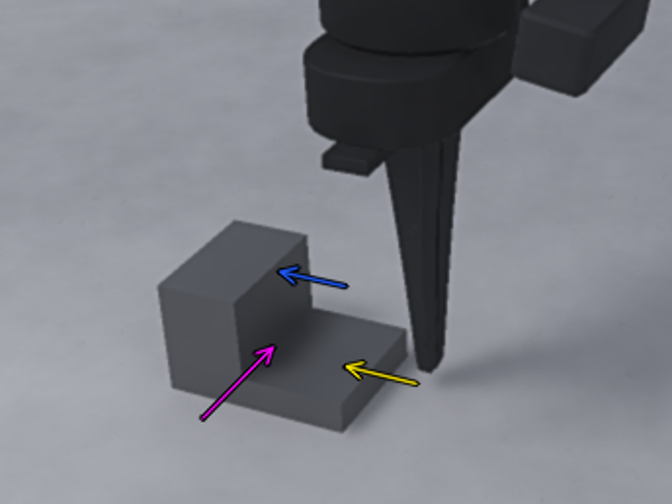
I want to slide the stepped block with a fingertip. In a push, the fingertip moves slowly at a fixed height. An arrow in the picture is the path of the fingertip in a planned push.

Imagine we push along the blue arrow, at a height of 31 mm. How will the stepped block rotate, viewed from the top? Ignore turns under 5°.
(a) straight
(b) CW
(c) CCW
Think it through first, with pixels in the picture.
The push goes from (345, 286) to (280, 272).
In the picture, it goes mostly left.
The center of mass is at (262, 325). Projected to the push's height, it's at (259, 301).
The push's line passes above the center of mass.
Pushing left, above the center of mass, turns it counterclockwise.
Answer: c
